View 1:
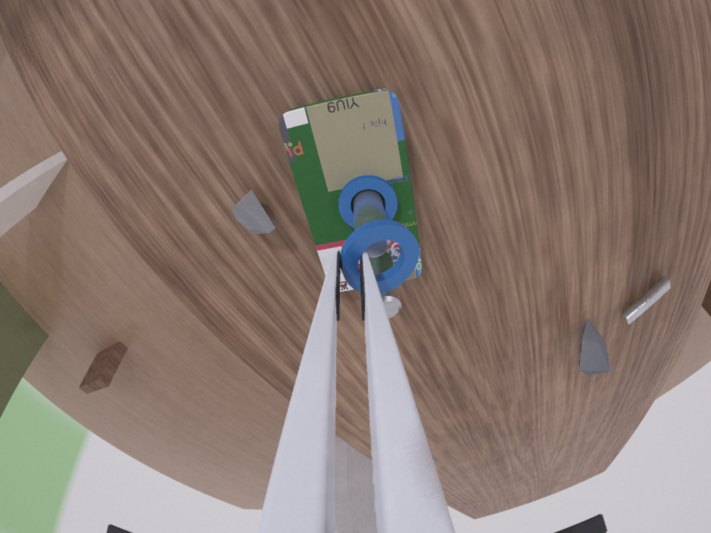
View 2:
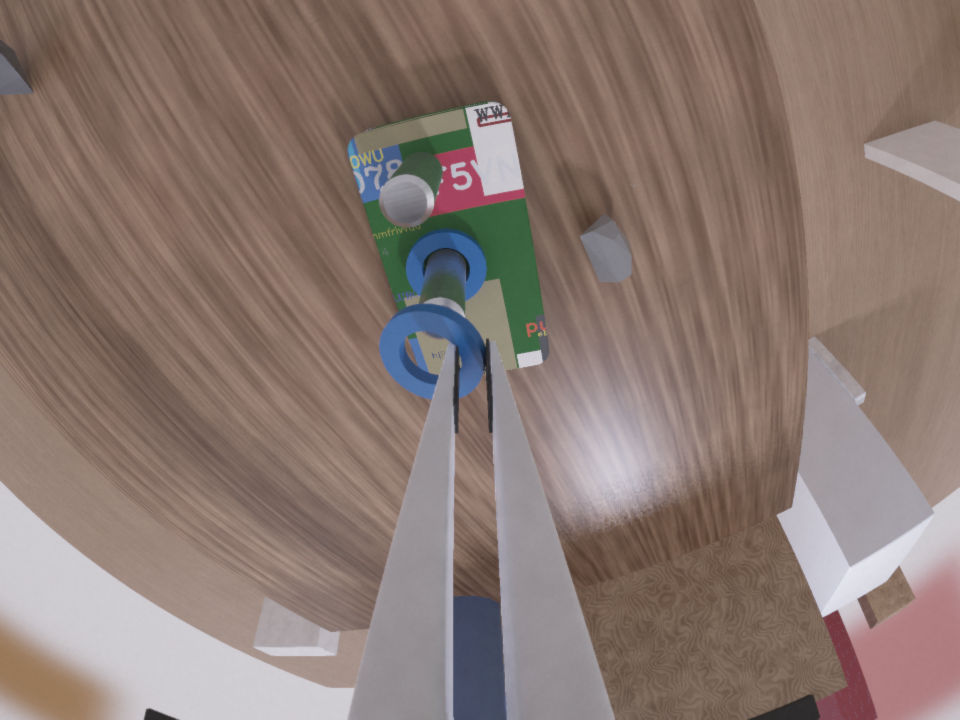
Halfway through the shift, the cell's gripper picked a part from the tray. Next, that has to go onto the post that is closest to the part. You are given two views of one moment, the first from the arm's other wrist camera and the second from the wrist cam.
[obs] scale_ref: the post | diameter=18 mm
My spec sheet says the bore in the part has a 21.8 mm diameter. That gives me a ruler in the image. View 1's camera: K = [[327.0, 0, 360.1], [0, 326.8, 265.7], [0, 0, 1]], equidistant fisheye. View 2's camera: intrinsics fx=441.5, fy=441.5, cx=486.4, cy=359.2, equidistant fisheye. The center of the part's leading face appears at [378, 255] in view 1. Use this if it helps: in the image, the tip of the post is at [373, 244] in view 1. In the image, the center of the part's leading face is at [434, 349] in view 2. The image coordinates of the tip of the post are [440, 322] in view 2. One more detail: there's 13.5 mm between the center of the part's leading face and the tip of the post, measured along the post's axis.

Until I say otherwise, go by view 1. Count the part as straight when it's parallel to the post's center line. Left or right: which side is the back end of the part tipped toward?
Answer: Right
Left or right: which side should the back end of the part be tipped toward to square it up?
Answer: Left
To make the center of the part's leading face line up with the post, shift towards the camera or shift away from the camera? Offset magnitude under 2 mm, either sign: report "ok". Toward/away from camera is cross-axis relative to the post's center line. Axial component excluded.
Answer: away
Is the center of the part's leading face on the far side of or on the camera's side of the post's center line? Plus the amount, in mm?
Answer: 2.6 mm to the camera's side
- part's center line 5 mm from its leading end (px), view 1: [381, 261]
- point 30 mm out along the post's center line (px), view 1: [377, 282]
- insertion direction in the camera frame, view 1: [-0.03, -0.58, 0.81]
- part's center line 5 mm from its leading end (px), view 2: [430, 358]
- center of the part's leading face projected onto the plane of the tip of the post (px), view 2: [437, 328]
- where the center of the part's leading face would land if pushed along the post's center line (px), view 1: [375, 239]
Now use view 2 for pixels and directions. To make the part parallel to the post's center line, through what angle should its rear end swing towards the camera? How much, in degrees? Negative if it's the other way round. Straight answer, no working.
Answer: 3
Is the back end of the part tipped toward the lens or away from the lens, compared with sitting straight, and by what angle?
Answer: Away from the lens, 3°
